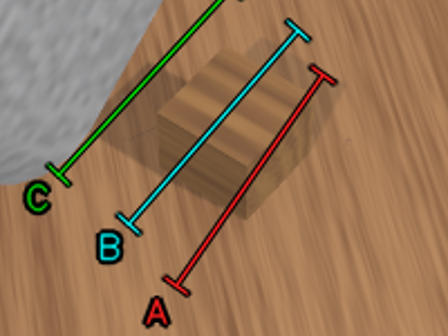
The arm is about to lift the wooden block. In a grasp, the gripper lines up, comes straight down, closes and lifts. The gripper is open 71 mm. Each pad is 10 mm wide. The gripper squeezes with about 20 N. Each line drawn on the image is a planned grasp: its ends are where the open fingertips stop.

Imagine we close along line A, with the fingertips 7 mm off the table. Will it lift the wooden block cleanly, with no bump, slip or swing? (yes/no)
yes
